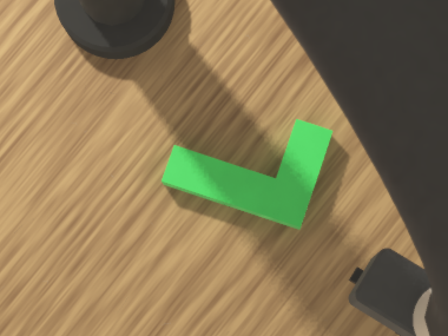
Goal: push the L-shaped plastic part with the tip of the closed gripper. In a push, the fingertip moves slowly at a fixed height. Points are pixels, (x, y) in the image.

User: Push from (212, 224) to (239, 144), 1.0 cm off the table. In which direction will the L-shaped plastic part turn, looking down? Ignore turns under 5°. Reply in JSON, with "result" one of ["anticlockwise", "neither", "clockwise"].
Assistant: {"result": "clockwise"}
